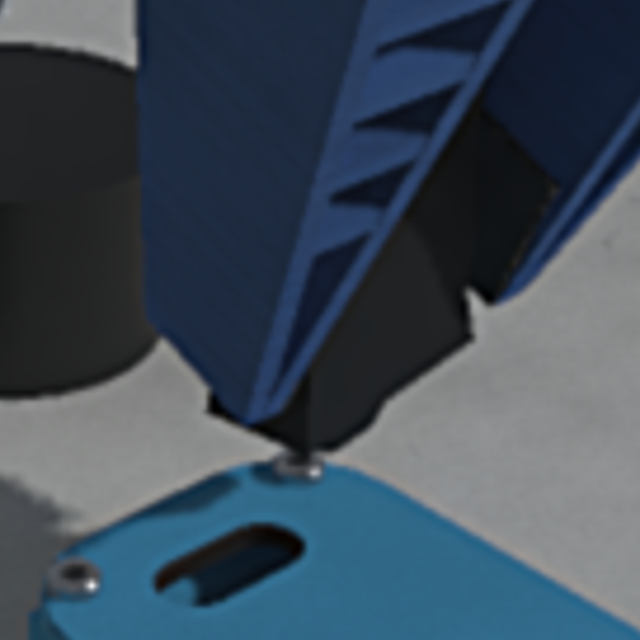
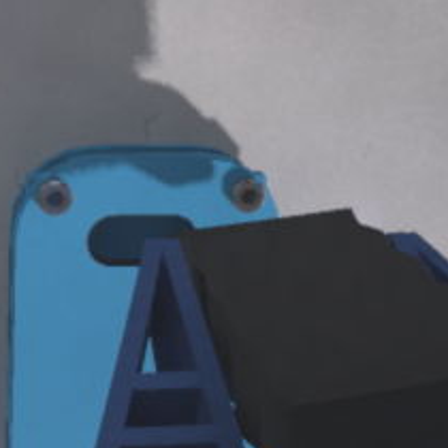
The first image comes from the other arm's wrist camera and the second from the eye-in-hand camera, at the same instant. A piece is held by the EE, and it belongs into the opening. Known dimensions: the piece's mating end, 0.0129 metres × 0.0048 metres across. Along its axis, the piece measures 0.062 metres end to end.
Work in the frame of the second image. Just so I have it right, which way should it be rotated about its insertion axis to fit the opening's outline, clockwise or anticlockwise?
Clockwise
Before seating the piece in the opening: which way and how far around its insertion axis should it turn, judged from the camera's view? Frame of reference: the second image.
clockwise 7°
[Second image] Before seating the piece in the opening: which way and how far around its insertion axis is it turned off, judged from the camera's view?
counterclockwise 7°
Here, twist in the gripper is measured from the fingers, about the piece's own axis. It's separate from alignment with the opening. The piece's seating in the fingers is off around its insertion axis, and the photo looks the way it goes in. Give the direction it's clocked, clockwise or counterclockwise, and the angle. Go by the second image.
counterclockwise, 7°
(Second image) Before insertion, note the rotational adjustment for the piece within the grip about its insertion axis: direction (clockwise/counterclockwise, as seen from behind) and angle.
Clockwise, 7°
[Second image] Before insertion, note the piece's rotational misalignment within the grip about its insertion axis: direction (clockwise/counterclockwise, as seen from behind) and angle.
Counterclockwise, 7°
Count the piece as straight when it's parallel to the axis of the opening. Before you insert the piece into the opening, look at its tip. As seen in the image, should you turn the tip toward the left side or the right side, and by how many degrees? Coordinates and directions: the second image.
The left side, 2 degrees
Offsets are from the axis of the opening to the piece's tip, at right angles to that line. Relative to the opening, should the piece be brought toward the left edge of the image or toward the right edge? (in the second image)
It should be brought toward the left edge.
